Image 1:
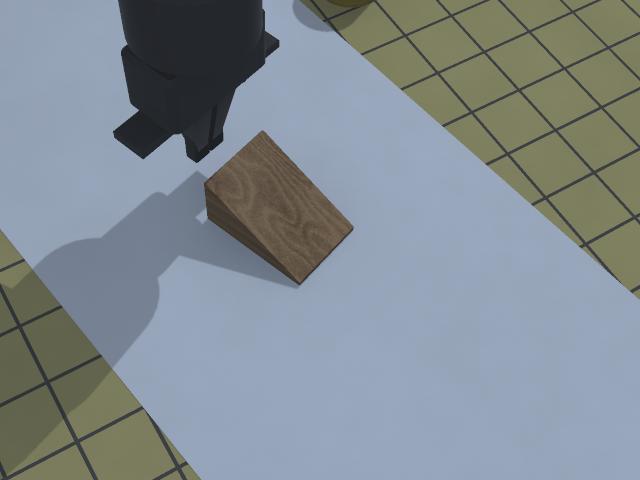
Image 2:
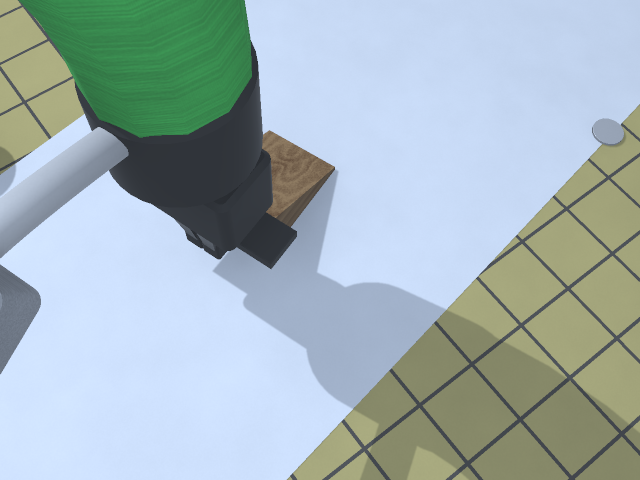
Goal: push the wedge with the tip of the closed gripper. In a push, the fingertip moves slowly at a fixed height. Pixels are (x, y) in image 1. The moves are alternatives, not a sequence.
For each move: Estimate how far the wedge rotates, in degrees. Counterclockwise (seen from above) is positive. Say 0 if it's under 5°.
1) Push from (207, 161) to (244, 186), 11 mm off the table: 0
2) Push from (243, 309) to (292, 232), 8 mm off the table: 36
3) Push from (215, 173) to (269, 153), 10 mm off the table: -14
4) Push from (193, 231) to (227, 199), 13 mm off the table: -21
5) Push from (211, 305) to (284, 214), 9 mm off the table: 31
